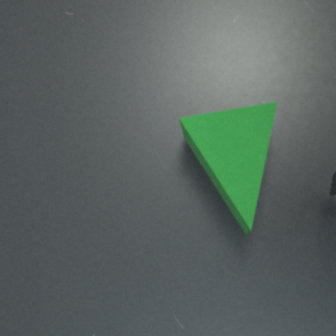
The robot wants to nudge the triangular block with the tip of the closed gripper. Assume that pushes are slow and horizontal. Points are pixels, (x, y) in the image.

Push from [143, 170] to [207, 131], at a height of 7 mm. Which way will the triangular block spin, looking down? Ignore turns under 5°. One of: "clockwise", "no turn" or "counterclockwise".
clockwise
